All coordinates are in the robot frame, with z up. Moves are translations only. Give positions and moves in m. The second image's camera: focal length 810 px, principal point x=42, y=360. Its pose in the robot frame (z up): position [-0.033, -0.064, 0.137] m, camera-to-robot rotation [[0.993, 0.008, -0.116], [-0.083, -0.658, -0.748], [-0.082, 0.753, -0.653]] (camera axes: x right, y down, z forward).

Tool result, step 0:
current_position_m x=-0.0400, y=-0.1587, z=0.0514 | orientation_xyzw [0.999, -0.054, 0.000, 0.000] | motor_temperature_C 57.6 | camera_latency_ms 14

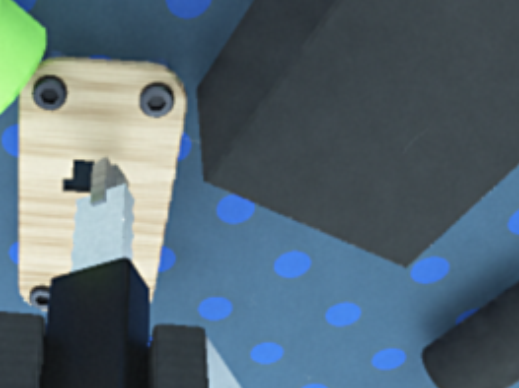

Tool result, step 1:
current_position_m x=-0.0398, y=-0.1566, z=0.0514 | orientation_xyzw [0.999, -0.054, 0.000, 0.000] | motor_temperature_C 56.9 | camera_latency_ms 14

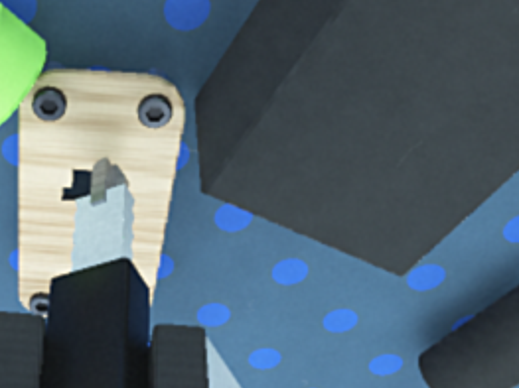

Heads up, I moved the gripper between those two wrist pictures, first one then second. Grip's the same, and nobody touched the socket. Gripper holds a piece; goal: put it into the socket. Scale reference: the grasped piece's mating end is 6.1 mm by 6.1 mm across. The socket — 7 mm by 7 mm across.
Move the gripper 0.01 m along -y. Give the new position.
x=-0.0398, y=-0.1666, z=0.0514

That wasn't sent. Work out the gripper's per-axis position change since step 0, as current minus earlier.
x=0.0002, y=0.0021, z=0.0000

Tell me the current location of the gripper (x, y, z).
x=-0.0398, y=-0.1566, z=0.0514
